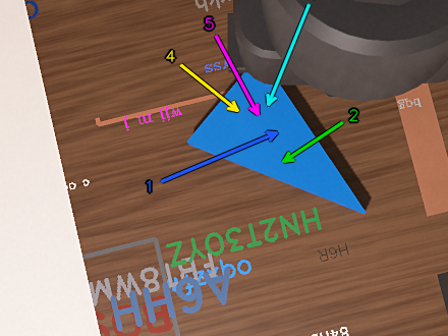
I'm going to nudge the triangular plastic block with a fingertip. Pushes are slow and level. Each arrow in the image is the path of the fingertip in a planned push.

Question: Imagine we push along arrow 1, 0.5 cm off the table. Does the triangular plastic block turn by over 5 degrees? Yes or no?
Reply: Yes
